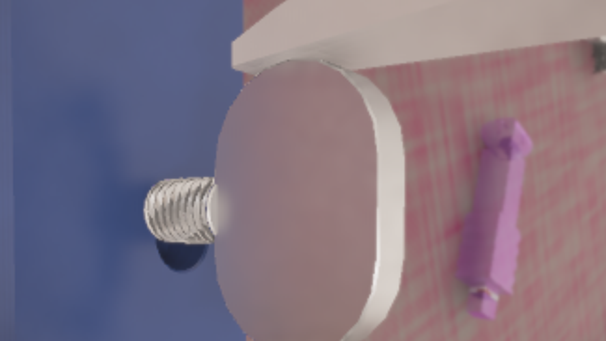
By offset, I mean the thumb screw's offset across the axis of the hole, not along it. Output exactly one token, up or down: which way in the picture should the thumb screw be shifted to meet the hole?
down

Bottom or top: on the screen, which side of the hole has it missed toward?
top

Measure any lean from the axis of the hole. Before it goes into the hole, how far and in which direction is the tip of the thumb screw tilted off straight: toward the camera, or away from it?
2° toward the camera

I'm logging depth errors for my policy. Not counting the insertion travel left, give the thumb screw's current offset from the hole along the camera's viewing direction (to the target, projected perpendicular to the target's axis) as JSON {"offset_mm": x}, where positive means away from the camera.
{"offset_mm": -4.0}

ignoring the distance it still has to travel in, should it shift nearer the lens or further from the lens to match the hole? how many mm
further from the lens, 4.0 mm

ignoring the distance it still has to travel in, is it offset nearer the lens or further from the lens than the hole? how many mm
nearer the lens, 4.0 mm
